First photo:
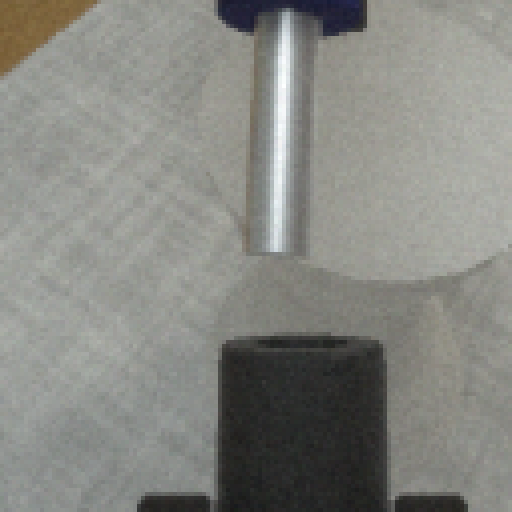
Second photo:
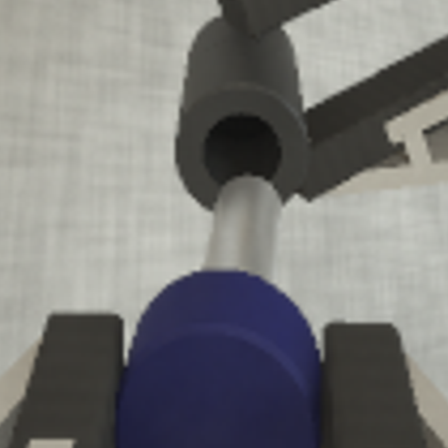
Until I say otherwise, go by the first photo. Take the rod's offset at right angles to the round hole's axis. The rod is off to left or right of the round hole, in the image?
Left
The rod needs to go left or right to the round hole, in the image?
Right
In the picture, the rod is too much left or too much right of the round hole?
Too much left
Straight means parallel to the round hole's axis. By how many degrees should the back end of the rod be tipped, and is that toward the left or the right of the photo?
2°, toward the left.
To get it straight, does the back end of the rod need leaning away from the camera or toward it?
Toward the camera
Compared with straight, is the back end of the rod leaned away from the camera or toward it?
Away from the camera
